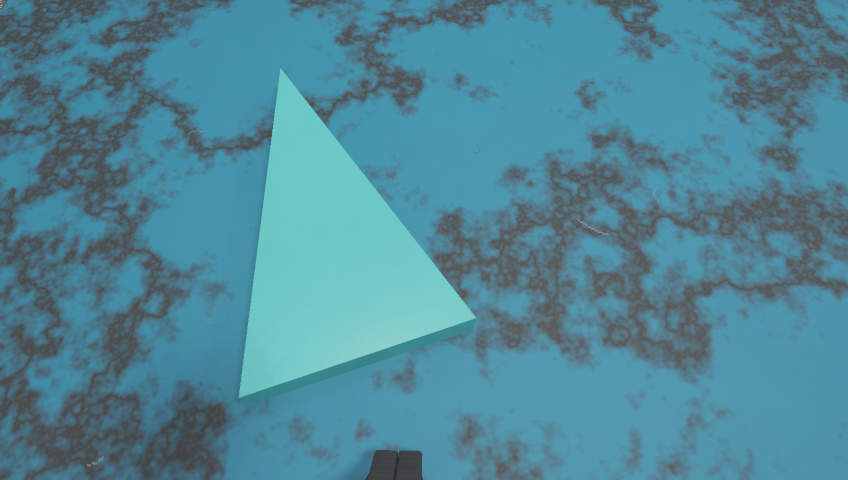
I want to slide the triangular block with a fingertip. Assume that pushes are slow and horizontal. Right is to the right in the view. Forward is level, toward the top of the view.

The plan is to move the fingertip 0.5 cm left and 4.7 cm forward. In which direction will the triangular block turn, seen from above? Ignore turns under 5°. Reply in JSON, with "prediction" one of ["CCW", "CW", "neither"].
{"prediction": "CCW"}

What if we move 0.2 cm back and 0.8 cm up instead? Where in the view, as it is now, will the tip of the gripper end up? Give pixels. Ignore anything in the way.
(396, 469)
